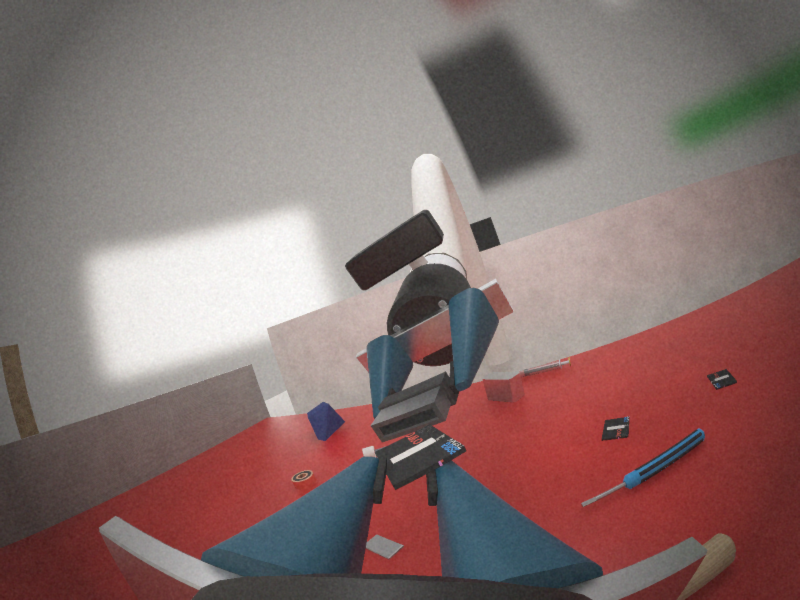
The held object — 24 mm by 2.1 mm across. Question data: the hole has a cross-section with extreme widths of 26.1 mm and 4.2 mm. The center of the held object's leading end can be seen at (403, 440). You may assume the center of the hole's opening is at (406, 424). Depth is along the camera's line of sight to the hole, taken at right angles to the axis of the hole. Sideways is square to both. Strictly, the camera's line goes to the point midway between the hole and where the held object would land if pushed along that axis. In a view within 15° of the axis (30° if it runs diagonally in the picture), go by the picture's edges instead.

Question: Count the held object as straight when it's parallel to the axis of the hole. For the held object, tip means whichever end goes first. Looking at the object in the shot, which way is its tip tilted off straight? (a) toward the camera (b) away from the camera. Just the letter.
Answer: b
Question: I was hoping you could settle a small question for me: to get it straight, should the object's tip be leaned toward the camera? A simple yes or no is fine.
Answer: Yes
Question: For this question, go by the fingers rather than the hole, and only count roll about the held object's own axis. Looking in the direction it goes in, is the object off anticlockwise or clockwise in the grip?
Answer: anticlockwise
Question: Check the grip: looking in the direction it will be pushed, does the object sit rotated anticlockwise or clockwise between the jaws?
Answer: It sits rotated anticlockwise between the jaws.
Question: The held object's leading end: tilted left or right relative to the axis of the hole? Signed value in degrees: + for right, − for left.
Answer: -19
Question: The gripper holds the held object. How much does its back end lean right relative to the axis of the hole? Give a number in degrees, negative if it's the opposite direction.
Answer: 19
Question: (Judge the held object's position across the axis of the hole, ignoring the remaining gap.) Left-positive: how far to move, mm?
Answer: 1.9 mm
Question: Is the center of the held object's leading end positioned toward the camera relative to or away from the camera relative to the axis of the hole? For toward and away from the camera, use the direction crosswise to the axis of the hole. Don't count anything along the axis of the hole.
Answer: away
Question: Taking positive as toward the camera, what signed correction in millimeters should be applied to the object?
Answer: +1.4 mm
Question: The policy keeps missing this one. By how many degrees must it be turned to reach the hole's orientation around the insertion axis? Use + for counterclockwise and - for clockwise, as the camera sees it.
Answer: 7°
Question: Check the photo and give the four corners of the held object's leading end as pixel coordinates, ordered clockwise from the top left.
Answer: (374, 451), (429, 423), (431, 428), (376, 456)
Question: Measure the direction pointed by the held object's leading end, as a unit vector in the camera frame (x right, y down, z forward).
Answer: [-0.24, 0.16, 0.96]
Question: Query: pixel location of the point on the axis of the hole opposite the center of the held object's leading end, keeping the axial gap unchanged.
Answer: (400, 435)
